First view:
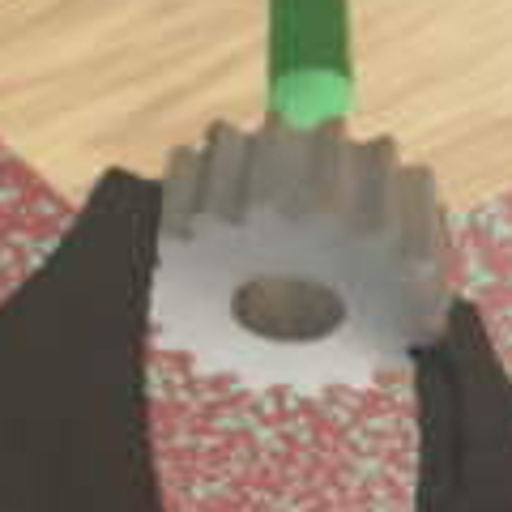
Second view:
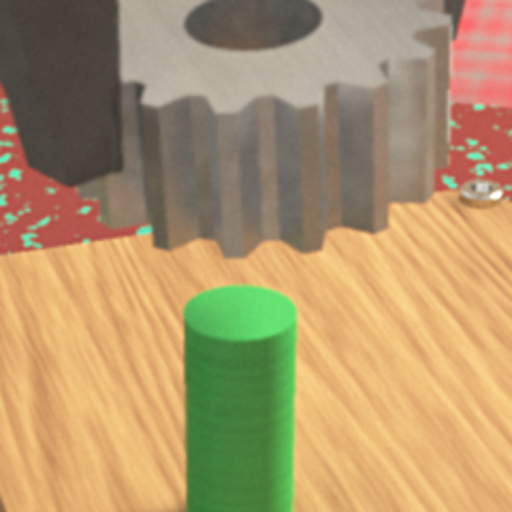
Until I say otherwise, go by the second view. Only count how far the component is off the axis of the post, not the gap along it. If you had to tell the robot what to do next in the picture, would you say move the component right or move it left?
I'd say move it left.
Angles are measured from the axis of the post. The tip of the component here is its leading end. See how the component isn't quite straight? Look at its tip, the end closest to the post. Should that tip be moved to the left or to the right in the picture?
Left
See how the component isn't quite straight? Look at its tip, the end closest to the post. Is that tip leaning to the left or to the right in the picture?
Right
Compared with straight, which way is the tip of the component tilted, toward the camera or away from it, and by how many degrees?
Away from the camera, 4°
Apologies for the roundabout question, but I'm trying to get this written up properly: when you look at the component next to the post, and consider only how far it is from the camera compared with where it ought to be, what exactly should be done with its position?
Move it farther from the camera
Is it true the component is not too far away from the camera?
Yes
